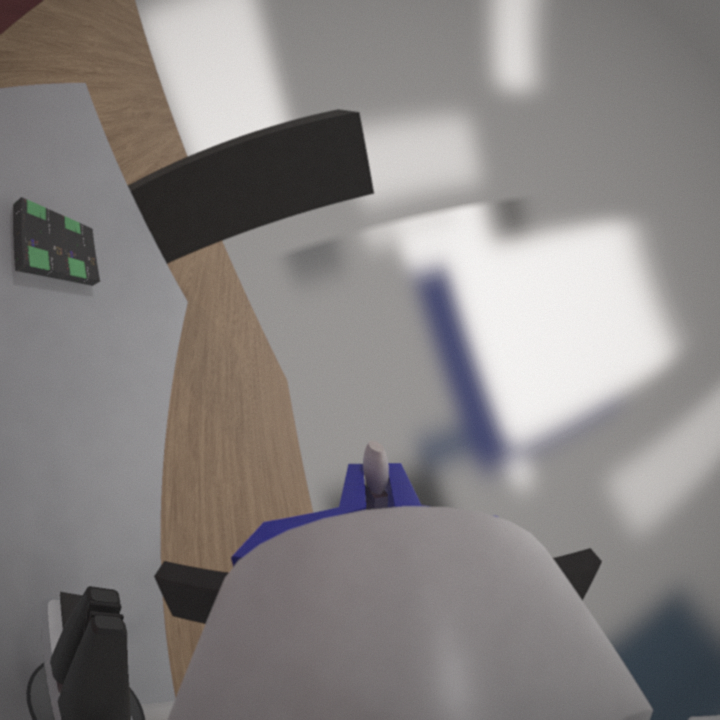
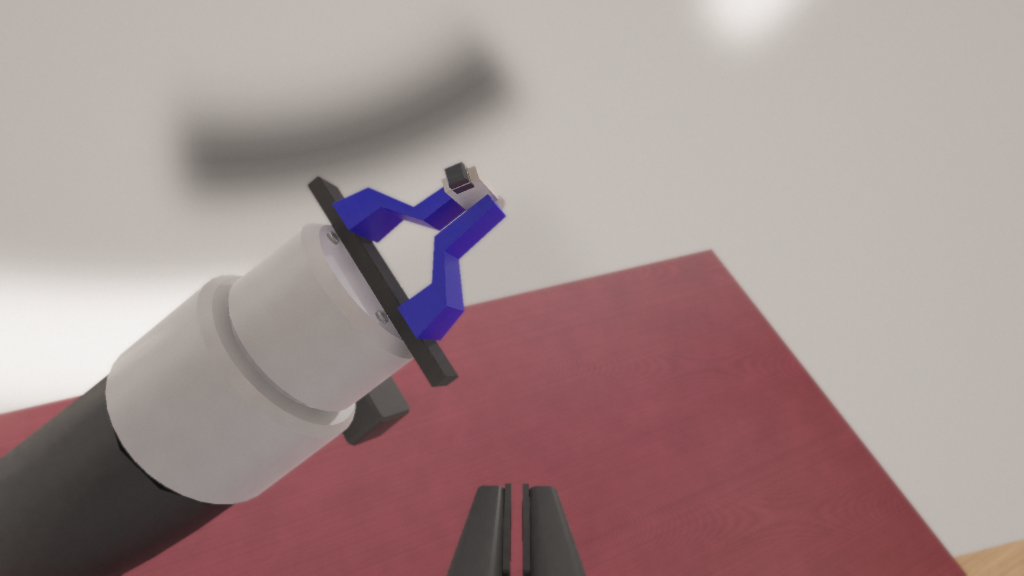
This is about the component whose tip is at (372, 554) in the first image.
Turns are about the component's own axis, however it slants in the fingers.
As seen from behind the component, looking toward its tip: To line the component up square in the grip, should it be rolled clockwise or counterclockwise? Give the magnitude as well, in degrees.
18° clockwise
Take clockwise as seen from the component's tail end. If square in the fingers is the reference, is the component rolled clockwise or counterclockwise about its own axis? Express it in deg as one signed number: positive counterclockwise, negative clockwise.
18
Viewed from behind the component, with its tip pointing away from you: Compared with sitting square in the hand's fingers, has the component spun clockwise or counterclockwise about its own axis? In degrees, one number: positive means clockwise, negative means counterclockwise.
-18
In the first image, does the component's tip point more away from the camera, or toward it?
away
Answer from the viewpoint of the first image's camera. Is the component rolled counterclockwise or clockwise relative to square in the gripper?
counterclockwise
